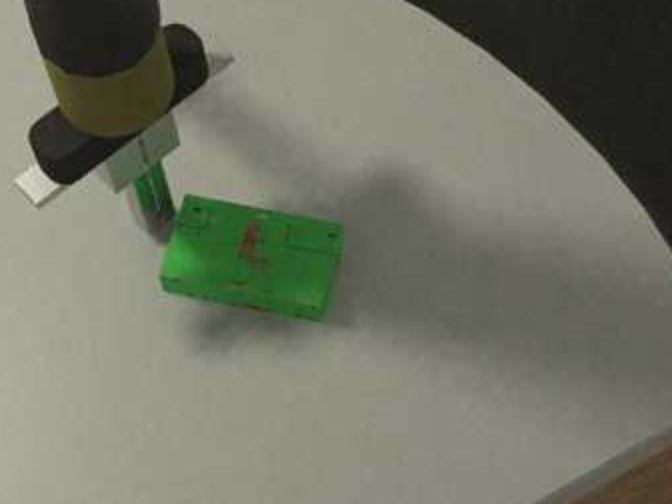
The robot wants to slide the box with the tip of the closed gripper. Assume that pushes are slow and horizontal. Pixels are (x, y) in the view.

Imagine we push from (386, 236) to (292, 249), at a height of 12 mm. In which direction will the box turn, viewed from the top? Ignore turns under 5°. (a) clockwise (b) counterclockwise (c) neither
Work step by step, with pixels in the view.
In the view, it goes mostly left.
The center of mass is at (253, 258).
The push's line passes through the center of mass.
Pushing left, through the center of mass, slides it with almost no turn.
Answer: c
